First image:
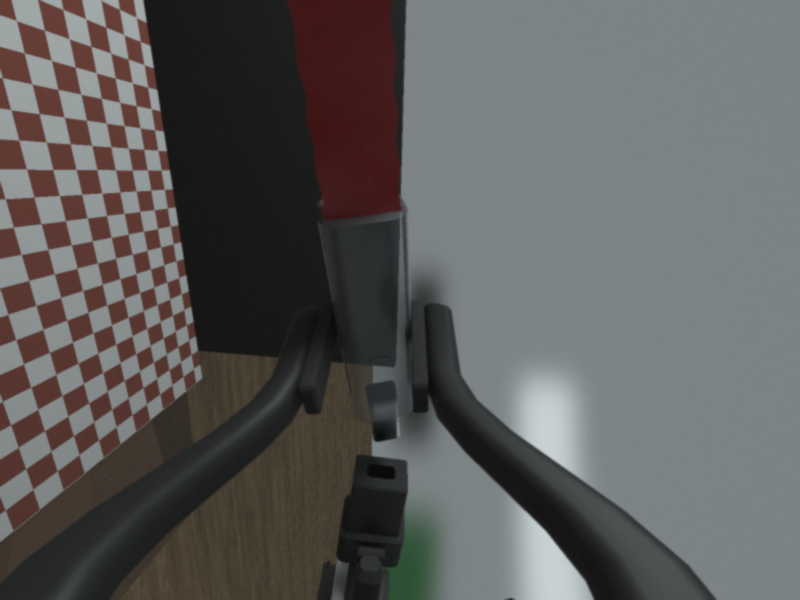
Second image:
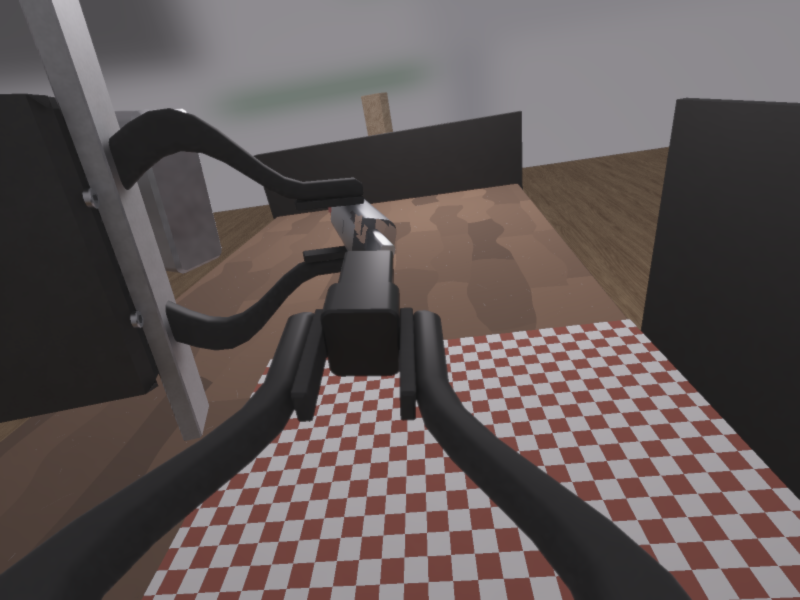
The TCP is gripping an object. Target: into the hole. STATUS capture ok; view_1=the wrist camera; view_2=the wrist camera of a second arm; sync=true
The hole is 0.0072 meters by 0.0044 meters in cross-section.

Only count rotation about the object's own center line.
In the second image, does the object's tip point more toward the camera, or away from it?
Toward

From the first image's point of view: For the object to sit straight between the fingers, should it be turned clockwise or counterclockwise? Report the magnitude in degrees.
Clockwise, 12.2°

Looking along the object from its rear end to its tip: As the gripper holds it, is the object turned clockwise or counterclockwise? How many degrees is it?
Counterclockwise, 12.2°
